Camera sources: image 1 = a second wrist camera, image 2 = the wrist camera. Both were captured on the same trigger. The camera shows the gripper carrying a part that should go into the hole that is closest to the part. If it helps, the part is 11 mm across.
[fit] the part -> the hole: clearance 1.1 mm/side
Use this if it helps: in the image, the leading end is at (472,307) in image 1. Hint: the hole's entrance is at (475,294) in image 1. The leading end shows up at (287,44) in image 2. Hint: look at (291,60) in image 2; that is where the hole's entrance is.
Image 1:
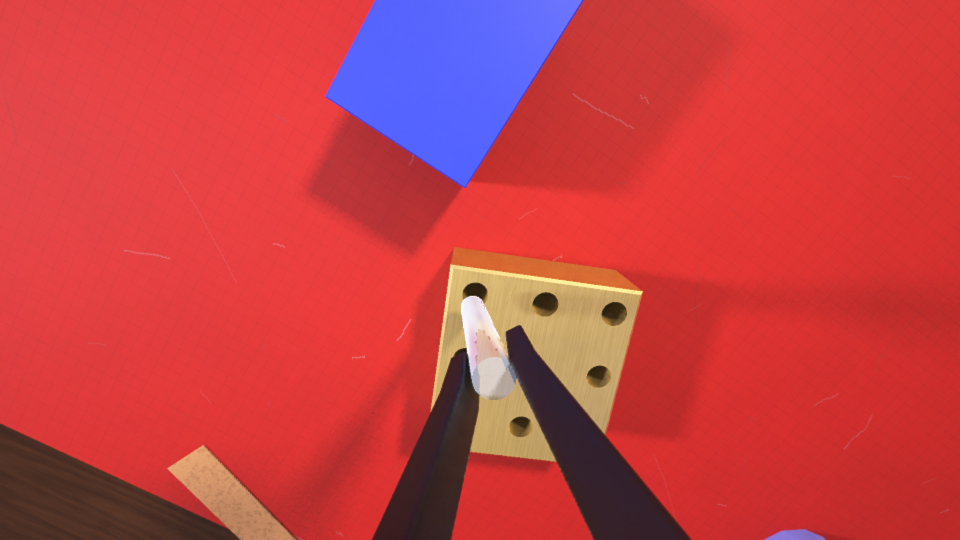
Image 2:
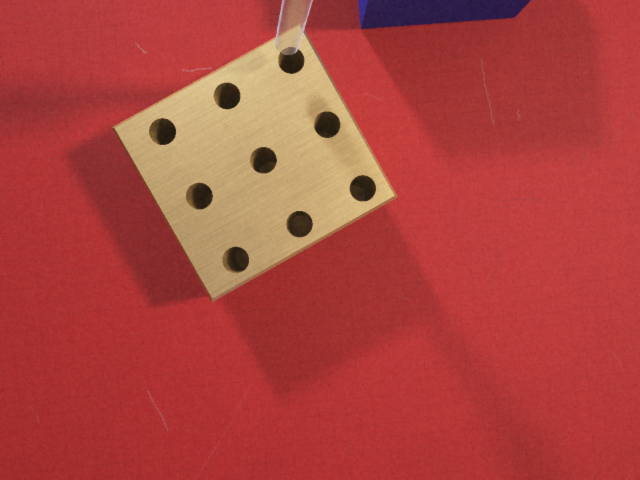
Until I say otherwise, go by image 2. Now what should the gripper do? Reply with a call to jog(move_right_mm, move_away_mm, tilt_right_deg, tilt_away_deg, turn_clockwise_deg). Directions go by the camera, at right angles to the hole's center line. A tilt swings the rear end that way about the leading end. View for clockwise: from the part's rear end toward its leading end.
jog(1.3, -0.8, -9, -2, 0)
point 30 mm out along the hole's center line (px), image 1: (475,316)
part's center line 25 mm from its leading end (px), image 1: (476,319)
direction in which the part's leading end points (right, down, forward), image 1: [-0.08, -0.10, 0.99]
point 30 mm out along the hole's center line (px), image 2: (288,31)
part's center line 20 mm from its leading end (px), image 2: (292,20)
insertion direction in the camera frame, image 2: [-0.03, -0.01, 1.00]
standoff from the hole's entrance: 16 mm
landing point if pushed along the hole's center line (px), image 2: (288,58)
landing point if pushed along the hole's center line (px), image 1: (472,296)
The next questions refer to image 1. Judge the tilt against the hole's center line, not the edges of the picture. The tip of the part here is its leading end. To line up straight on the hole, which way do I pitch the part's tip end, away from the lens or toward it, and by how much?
Toward the lens, 9°
